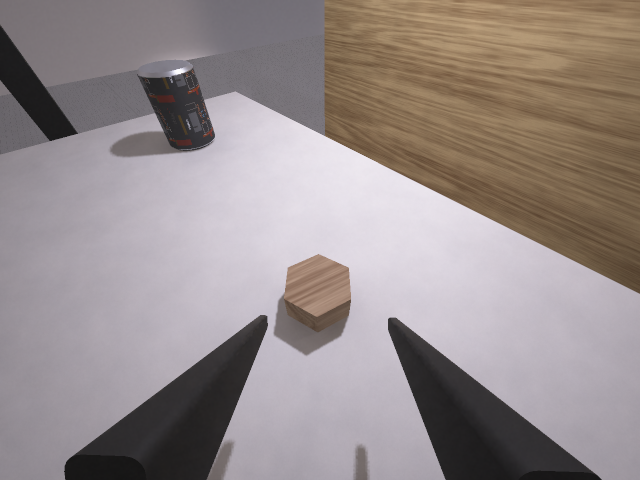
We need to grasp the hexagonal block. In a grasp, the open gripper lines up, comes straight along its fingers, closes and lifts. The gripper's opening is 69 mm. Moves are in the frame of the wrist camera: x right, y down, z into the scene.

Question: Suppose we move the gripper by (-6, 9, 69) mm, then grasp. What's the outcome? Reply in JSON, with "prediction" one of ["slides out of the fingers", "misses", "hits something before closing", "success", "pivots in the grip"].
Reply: {"prediction": "success"}

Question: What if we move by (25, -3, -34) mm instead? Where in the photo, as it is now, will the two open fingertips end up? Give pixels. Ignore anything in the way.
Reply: (307, 339) and (463, 342)

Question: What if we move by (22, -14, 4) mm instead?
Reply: (306, 296) and (423, 298)
